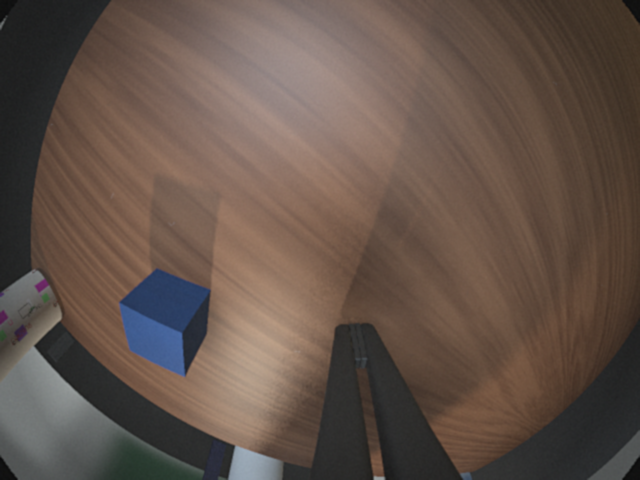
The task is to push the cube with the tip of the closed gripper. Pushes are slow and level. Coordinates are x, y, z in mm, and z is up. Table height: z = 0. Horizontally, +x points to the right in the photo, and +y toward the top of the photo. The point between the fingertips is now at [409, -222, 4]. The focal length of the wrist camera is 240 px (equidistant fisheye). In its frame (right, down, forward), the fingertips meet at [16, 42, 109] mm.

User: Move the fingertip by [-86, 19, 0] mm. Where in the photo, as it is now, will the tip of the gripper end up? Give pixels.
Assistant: [178, 289]

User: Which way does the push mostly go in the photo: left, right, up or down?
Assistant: left

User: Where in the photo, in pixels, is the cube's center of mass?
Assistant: [167, 321]

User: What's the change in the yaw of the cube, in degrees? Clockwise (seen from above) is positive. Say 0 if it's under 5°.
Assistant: -52

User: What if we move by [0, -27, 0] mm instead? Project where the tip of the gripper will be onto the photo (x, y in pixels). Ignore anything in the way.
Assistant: [349, 363]
